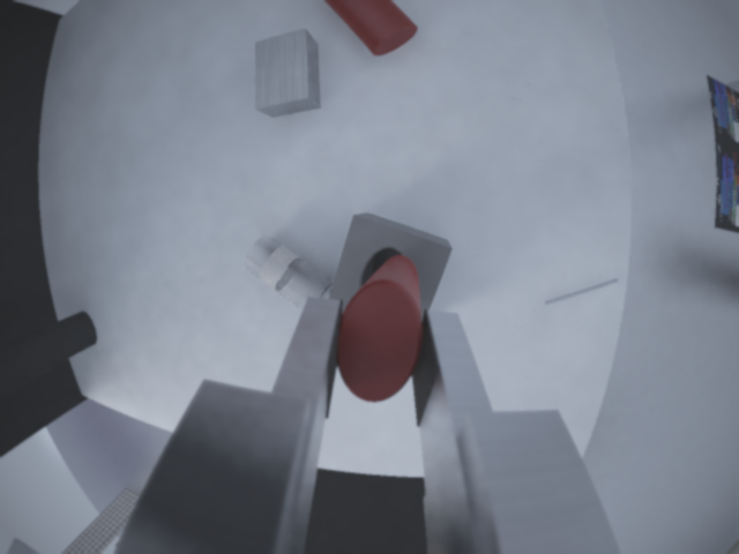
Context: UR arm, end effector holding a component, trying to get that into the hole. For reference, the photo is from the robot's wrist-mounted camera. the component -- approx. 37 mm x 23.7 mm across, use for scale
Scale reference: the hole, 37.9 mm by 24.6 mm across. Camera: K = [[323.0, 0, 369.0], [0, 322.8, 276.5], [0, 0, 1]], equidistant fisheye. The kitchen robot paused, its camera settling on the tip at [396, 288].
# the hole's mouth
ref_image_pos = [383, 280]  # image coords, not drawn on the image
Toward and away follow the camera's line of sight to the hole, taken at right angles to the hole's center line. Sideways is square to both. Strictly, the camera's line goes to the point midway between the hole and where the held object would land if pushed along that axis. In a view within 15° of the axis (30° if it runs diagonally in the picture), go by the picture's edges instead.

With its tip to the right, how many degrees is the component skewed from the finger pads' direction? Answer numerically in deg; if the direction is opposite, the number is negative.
+8
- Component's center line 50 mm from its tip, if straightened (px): [384, 321]
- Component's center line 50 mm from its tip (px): [389, 310]
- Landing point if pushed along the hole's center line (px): [397, 286]
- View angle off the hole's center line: 16°
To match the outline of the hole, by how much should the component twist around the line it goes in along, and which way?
Clockwise, 10°.
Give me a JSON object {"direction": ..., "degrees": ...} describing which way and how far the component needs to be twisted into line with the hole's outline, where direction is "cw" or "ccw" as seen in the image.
{"direction": "cw", "degrees": 10}
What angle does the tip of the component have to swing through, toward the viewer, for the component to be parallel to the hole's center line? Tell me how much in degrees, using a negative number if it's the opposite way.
+5
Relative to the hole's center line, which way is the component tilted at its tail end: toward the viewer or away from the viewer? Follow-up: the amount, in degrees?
Toward, 5°
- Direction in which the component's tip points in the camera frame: [0.14, -0.14, 0.98]
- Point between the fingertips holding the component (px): [379, 336]
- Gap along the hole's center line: 6.0 mm
